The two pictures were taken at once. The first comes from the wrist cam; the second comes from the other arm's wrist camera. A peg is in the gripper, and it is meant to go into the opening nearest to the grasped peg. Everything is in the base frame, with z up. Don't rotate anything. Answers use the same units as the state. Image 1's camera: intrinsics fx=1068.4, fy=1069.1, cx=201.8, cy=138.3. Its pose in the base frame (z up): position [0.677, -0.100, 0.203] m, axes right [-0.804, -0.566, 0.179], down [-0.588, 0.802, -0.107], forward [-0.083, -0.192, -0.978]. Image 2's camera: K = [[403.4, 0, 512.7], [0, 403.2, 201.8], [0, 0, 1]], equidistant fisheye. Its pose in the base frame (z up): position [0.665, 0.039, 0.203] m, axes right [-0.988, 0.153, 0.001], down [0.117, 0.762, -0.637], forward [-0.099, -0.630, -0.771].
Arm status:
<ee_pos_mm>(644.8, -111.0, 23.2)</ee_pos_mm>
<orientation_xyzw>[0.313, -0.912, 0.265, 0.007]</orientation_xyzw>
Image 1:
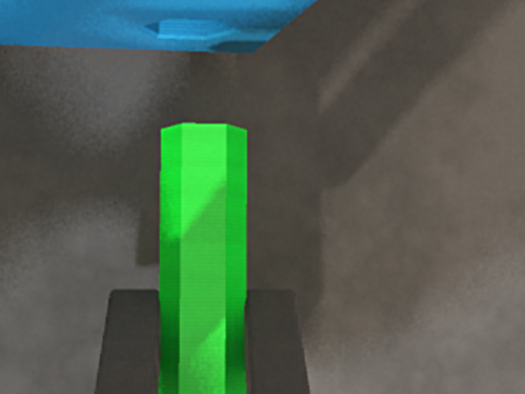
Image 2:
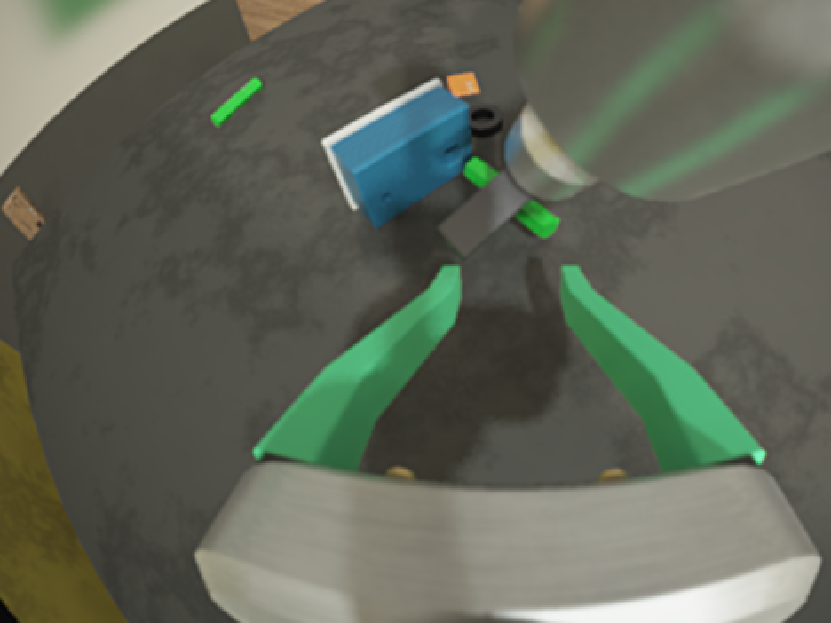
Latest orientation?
[0.313, -0.912, 0.265, 0.007]
